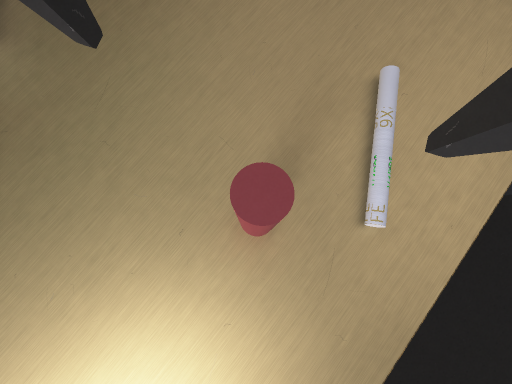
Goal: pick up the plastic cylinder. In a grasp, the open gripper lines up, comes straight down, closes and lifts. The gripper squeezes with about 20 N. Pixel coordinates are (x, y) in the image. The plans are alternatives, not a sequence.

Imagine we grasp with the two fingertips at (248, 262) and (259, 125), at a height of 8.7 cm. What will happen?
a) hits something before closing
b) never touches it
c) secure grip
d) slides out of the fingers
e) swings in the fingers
c

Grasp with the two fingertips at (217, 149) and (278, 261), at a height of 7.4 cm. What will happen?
It's held firmly, and lifts cleanly.

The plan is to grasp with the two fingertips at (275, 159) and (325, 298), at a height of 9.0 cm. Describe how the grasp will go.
A finger catches its edge, and pushes it aside.

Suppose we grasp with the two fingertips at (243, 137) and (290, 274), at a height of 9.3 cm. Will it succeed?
Yes.

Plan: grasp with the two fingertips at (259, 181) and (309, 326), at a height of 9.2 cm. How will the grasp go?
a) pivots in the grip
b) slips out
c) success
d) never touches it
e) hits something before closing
e

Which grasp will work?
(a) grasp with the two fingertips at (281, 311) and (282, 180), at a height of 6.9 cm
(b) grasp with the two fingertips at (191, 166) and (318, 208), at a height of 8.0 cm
(b)
